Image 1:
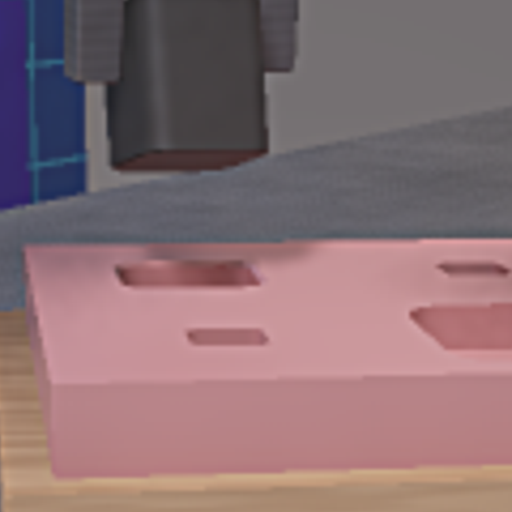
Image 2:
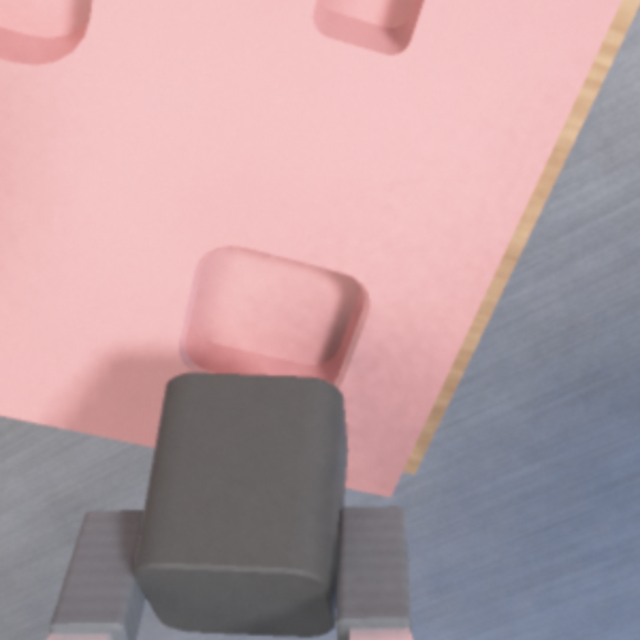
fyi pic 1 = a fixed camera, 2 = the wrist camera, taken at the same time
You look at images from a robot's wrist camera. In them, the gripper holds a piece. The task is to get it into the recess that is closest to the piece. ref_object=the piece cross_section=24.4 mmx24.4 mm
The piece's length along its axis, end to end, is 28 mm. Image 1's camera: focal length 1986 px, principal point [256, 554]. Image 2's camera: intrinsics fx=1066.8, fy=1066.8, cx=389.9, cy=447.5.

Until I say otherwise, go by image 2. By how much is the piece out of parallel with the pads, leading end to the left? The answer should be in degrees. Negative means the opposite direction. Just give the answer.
-4
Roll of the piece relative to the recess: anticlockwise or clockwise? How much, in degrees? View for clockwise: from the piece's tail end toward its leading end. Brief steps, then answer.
Across its leading end, its midline runs from [179, 415] to [343, 422]
Matched to the recess, that would run from [179, 403] to [340, 434]
So it's rolled about 17° anticlockwise
Final answer: Anticlockwise, 17°
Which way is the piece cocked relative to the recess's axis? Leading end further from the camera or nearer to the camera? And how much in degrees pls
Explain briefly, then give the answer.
If it were straight, the piece would be seen about 44° from end-on
It's seen about 60° from end-on
Its tail end leans 60 - 44 = 16° further from the camera, so its leading end points nearer to the camera
Final answer: Nearer, 16°
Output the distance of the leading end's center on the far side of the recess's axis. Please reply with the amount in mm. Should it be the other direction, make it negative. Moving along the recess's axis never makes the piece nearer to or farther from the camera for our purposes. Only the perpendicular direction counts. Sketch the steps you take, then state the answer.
Image 2: leading end at [261, 419], recess at [272, 328]
Image 1: leading end at [189, 162], recess at [189, 273]
Let g be the gap along the axis, d the offset away from image 2's camera, and s the offset to the right in image 2
s ≈ 0.0 mm
In image 2 it looks 13.0 mm out along the axis: 0.63 g + 0.77 d = 13.0
In image 1 it looks 20.1 mm out along the axis: 0.98 g + 0.18 d - 0.04 s = 20.1
Solving: g = 20.5 mm, d = 0.1 mm
Final answer: 0.1
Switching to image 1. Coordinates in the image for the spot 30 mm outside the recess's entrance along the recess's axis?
[189, 108]
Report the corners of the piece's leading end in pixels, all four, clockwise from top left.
[105, 172], [153, 151], [275, 151], [221, 171]
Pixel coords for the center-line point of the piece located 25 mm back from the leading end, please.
[179, 22]
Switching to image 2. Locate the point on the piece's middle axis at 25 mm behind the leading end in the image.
[241, 582]
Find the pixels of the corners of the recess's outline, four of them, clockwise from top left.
[207, 243], [373, 285], [329, 402], [179, 368]
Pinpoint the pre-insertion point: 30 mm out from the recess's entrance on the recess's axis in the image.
[255, 467]
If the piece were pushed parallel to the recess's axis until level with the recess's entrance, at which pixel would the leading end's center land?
[272, 328]
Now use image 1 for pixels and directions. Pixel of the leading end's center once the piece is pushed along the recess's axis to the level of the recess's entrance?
[189, 273]
